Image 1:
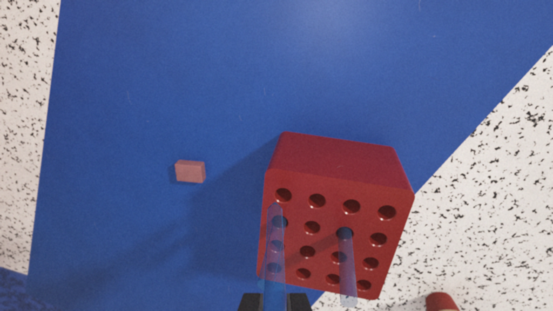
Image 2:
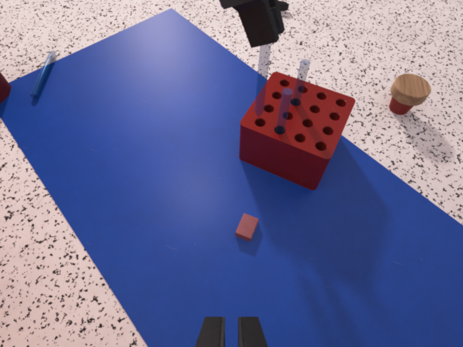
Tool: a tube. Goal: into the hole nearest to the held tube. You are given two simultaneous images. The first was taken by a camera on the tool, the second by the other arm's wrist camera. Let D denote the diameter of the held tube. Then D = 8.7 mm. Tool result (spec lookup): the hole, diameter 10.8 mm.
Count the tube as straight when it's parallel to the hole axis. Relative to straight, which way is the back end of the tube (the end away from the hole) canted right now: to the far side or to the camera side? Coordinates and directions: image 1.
Camera side
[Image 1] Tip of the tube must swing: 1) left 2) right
2
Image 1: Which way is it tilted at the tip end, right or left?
left
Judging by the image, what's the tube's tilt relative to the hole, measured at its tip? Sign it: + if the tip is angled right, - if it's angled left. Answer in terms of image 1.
-8°
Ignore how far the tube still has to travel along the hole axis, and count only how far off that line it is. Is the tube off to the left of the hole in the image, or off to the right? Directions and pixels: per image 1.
It's off to the left.
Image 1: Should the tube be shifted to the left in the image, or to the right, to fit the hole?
It should be shifted to the right.
